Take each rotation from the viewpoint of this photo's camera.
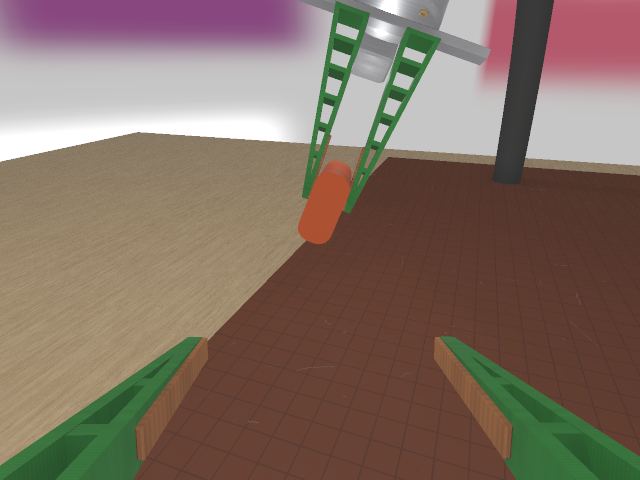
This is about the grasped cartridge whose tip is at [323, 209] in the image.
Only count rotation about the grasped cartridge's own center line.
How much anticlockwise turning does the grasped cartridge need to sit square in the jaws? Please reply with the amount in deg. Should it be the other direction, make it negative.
3
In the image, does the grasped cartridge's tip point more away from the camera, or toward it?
Toward
